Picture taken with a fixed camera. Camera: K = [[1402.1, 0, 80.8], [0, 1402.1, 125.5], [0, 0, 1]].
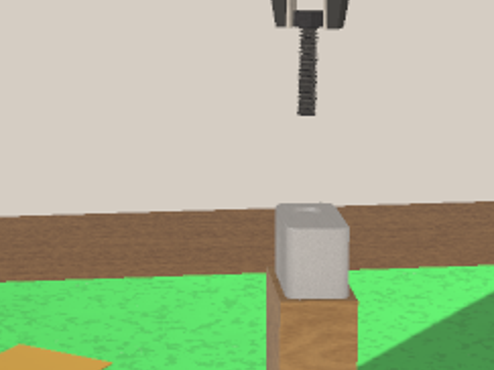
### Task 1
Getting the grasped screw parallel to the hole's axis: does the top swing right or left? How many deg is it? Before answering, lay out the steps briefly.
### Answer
Tip at (306, 114)
30 mm back along its center line: (308, 39)
If it were straight, that would be at (307, 40)
The difference has a component of 1.2 px right
At about 2.56 px/mm, that's 1.2 / 2.56 = 0.5 mm
Its top leans asin(0.5 / 30) = 1° that way, so its tip points left
So: left, 1 degree
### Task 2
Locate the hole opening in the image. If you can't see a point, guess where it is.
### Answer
(306, 210)
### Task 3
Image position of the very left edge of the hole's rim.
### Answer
(294, 210)
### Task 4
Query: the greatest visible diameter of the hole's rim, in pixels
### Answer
23 px
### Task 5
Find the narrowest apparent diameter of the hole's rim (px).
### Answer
5 px
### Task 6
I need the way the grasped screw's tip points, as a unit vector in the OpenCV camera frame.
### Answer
[-0.01, 0.99, 0.12]
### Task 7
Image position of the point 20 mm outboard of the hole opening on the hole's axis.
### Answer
(306, 161)
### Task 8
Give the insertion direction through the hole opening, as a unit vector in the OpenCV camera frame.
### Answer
[0.01, 0.99, 0.17]
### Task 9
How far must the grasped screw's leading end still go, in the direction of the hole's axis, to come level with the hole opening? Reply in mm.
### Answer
39.2 mm
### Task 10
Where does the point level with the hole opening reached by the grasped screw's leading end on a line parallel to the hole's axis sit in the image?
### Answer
(305, 210)
